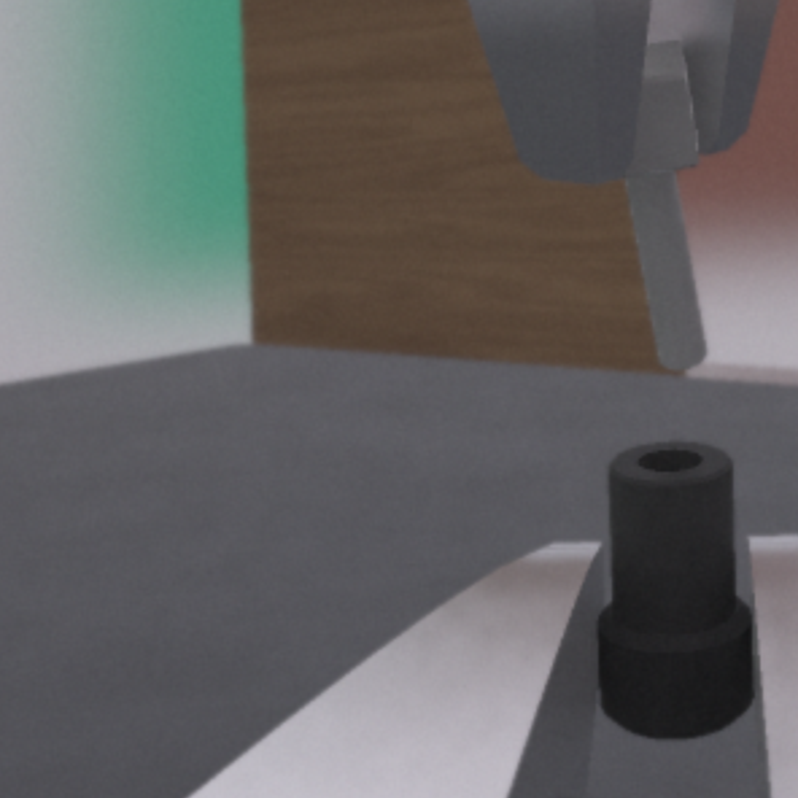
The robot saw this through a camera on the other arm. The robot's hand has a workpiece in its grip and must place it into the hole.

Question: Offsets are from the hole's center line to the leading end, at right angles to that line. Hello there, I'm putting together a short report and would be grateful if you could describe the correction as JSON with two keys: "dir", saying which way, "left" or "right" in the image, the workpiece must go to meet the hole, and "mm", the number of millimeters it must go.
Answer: {"dir": "left", "mm": 1.6}
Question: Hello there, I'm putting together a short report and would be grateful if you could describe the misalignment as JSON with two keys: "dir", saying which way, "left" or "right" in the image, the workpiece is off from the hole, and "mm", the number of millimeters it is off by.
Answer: {"dir": "right", "mm": 1.6}
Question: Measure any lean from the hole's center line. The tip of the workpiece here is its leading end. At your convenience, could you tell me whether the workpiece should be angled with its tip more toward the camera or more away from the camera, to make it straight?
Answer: Toward
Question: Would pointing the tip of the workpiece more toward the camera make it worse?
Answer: No
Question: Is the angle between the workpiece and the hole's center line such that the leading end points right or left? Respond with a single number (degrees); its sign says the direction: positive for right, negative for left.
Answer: +8
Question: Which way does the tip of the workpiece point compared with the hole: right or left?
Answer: Right
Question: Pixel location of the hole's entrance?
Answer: [670, 460]
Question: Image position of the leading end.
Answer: [684, 359]
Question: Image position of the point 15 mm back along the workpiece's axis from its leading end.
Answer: [657, 216]
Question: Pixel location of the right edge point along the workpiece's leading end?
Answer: [708, 355]
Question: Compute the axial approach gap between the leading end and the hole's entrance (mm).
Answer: 9.7
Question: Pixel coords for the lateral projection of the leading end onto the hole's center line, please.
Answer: [667, 359]
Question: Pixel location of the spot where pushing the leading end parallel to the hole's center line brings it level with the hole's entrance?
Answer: [687, 459]
